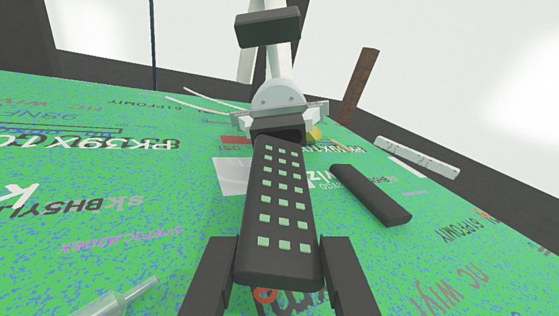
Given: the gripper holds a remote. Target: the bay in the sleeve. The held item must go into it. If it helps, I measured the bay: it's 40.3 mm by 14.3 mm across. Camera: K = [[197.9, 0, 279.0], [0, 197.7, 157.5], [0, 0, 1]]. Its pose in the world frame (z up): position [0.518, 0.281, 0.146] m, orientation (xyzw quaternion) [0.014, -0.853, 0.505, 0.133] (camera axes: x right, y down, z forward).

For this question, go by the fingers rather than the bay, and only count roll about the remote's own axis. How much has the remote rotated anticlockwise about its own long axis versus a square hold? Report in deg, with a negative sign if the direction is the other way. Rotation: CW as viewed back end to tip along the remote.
-18
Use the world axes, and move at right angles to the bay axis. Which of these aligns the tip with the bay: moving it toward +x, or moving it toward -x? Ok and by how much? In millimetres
+x, 1 mm
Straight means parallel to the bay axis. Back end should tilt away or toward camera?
toward
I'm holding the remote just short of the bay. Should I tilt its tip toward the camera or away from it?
Away from the camera.
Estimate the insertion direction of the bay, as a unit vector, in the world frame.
[-0.12, -0.99, 0.00]
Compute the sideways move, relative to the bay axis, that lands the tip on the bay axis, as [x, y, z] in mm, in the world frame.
[0.8, -0.1, 2.6]
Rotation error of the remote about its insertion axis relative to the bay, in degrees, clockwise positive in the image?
+25
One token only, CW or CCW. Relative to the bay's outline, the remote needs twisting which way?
CCW
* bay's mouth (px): (278, 138)
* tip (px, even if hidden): (278, 145)
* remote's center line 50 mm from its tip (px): (279, 190)
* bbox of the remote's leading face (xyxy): [255, 134, 301, 155]
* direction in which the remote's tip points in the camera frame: [-0.01, -0.61, 0.79]
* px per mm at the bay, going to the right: 1.2
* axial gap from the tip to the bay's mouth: 9 mm
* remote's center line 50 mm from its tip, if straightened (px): (278, 179)
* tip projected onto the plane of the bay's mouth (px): (278, 141)
